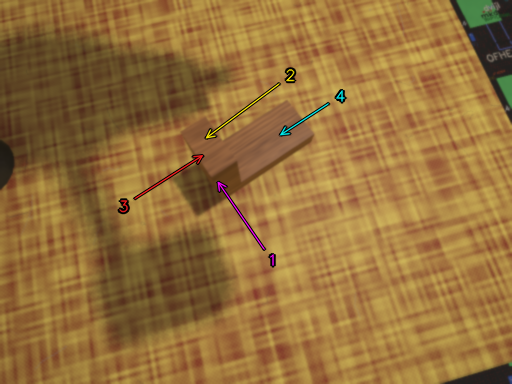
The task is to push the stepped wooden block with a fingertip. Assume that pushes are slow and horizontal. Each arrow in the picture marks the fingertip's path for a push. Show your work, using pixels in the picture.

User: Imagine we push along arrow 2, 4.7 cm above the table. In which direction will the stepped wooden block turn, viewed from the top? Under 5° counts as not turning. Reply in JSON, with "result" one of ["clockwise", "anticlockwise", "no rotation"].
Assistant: Center of mass: (240, 153)
Path: (279, 83) to (206, 137)
Looking along the push, its line passes 0.9 cm right of the center of mass.
Pushing on the right turns it counterclockwise.
Answer: {"result": "anticlockwise"}
